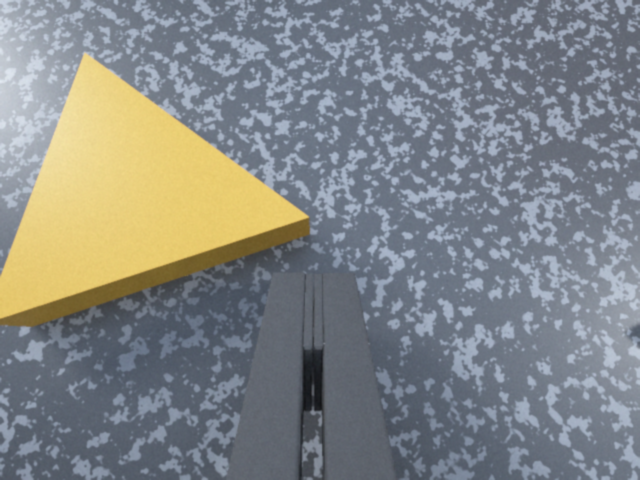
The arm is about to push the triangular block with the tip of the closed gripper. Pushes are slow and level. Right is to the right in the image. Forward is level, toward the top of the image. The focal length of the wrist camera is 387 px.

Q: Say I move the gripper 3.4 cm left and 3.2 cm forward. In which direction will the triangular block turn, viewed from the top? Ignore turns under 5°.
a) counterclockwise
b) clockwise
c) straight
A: a

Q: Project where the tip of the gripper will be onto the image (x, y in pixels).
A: (177, 174)

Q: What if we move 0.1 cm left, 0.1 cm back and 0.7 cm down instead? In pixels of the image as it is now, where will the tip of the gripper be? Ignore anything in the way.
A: (311, 309)

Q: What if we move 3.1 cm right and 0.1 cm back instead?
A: (450, 310)

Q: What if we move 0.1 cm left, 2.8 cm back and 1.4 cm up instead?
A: (307, 458)
